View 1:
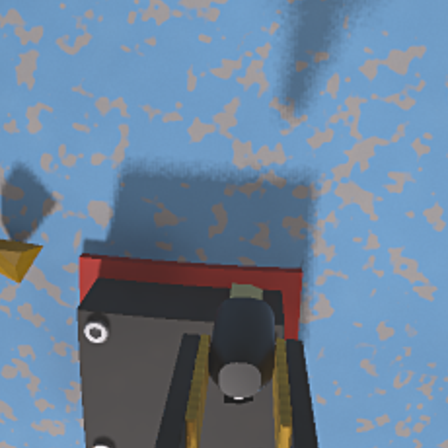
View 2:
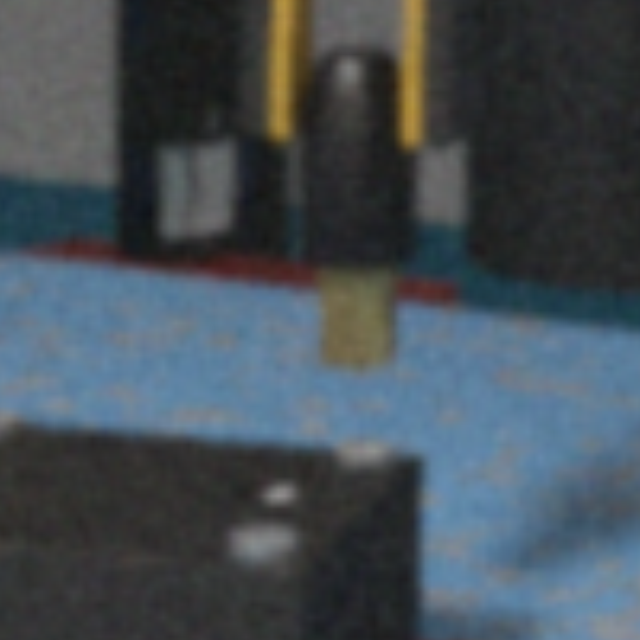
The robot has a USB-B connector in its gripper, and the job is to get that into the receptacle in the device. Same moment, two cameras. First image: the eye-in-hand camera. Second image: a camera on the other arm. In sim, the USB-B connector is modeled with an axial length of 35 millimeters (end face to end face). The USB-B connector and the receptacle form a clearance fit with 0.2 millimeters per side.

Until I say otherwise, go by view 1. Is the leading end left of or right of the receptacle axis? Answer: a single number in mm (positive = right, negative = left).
0.8
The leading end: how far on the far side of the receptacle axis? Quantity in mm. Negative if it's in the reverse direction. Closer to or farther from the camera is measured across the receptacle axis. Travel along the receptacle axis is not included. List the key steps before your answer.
View 1: leading end at (246, 298), receptacle at (239, 391)
View 2: leading end at (361, 361), receptacle at (278, 489)
Let g be the gap along the axis, d the offset away from view 1's camera, and s the offset to the right in view 1
s ≈ 0.8 mm
In view 1 it looks -22.5 mm out along the axis: 0.52 g + 0.85 d = -22.5
In view 2 it looks 14.8 mm out along the axis: 0.97 g - 0.23 d - 0.06 s = 14.8
Solving: g = 7.9 mm, d = -31.3 mm
So: -31.3
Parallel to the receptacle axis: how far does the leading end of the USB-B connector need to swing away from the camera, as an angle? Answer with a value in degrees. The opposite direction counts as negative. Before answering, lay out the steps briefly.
If it were straight, the USB-B connector would be seen about 23° from end-on
It's seen about 27° from end-on
Its tail end leans 27 - 23 = 4° farther from the camera, so its leading end points closer to the camera
So: 4
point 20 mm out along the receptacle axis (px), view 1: (236, 432)
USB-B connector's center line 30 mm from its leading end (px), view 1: (241, 365)
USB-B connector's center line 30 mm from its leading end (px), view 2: (357, 101)
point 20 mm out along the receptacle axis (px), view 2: (281, 302)
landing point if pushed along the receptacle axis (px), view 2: (359, 427)
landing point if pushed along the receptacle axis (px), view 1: (247, 286)
